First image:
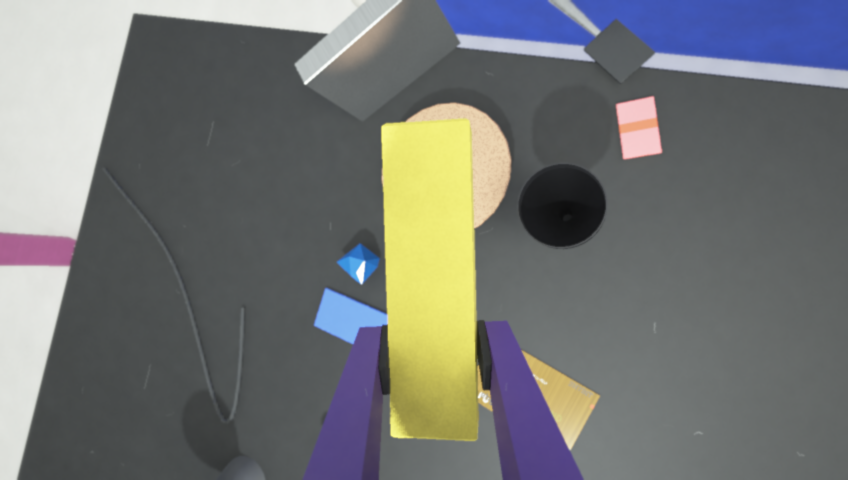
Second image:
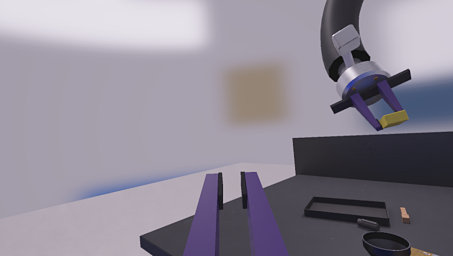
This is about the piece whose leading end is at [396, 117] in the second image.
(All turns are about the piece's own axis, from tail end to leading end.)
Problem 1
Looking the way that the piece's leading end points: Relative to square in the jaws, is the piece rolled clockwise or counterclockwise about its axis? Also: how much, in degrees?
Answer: 9 degrees counterclockwise

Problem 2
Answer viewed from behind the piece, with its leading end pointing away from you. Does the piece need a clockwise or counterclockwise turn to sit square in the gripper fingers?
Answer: Clockwise

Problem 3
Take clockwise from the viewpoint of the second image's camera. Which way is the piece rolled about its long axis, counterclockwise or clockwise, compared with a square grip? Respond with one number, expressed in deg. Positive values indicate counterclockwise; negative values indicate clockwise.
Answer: -9

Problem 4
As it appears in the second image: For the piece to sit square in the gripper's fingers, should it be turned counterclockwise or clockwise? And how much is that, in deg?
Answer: 9 degrees counterclockwise
